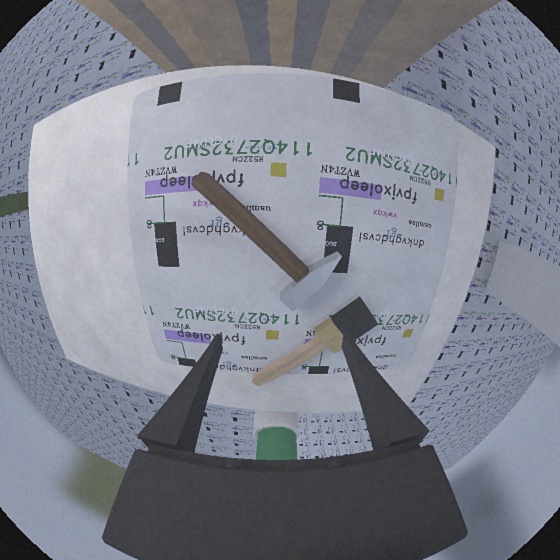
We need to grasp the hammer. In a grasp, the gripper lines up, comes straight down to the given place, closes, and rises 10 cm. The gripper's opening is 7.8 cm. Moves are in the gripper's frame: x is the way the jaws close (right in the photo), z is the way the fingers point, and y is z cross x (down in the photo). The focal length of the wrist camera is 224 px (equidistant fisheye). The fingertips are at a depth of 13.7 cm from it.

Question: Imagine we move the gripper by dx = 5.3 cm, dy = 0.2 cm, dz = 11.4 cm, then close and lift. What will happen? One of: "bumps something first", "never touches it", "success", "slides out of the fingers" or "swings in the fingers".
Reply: bumps something first

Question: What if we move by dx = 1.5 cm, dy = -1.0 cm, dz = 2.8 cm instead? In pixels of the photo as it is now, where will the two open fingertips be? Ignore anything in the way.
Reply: (247, 306) and (353, 303)

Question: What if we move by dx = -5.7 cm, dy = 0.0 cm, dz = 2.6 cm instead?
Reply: (161, 318) and (256, 320)
